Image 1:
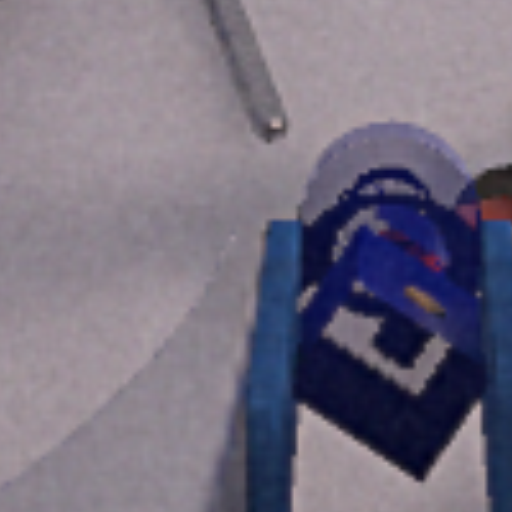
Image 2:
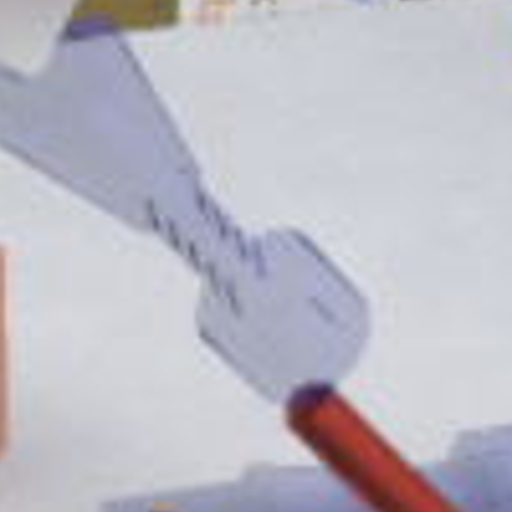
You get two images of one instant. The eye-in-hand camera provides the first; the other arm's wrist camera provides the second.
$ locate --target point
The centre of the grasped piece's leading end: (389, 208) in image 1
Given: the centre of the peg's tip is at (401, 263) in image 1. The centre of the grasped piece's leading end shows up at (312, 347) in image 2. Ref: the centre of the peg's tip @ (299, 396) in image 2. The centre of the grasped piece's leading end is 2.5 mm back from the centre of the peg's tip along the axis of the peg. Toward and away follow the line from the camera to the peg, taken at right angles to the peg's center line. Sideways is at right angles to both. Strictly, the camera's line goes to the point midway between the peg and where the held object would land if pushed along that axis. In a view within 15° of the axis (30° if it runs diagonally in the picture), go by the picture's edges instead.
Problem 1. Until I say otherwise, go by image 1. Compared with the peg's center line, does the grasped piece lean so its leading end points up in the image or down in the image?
up

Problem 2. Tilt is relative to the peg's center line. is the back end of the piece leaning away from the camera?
no

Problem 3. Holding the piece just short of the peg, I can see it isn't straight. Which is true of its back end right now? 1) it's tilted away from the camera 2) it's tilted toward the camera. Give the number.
2
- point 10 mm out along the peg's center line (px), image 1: (369, 274)
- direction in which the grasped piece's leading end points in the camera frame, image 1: [0.00, -0.03, 1.00]
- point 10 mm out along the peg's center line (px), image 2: (241, 340)
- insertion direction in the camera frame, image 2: [0.68, 0.61, 0.41]
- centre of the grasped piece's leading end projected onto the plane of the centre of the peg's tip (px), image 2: (326, 361)
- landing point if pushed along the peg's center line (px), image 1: (397, 206)
